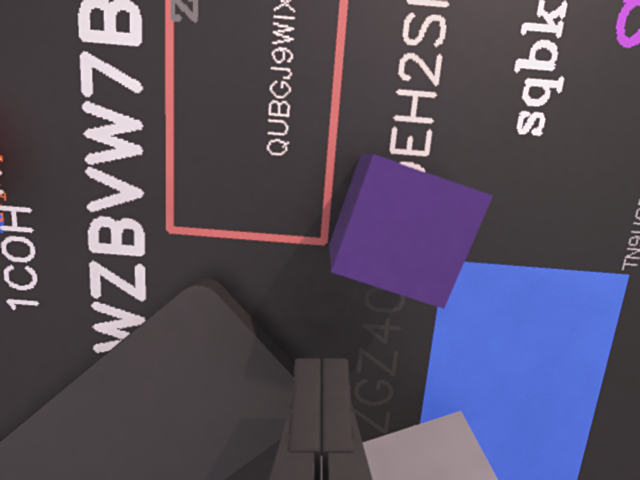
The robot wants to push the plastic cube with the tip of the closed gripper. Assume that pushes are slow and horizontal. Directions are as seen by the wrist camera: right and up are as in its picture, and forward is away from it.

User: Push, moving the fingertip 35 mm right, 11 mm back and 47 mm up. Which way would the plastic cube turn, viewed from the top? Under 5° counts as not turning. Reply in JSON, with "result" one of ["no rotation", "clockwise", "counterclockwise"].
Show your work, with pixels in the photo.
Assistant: The push goes from [321, 375] to [433, 236].
In the photo, it goes mostly up.
The center of mass is at [398, 223]. Projected to the push's height, it's at [403, 228].
The push's line passes right of the center of mass.
Pushing up, right of the center of mass, turns it counterclockwise.
Answer: {"result": "counterclockwise"}

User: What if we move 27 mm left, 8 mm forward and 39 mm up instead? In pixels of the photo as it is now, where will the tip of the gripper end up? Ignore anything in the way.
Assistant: [246, 261]
